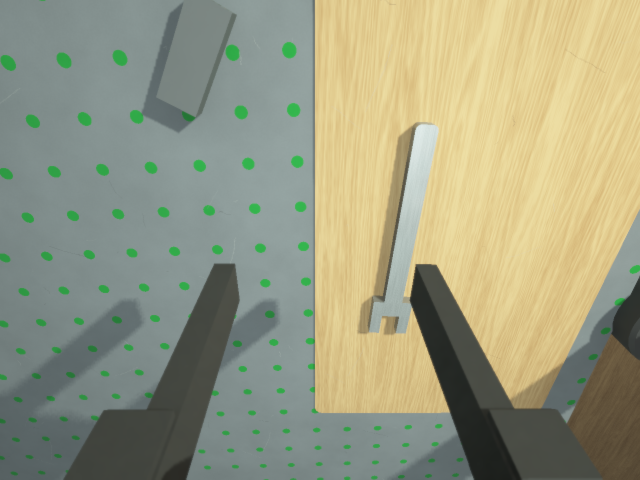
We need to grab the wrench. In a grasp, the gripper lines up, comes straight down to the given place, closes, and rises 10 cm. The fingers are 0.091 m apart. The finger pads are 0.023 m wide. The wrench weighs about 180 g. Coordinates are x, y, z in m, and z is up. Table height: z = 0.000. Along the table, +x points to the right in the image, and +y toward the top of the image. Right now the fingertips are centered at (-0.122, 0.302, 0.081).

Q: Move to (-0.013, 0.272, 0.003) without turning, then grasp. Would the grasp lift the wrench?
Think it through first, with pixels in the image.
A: Open fingertips: (406, 252) and (525, 253)
Their height above the table: 0.003 m
Way in: a finger hits the wrench at (397, 243).
Answer: No.

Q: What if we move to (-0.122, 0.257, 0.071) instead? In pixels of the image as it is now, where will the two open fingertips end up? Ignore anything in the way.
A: (249, 332) and (398, 332)

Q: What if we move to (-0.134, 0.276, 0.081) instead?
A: (221, 319) and (384, 319)

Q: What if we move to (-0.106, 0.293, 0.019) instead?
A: (280, 239) and (413, 239)

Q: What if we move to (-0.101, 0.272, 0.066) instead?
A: (284, 307) and (435, 308)
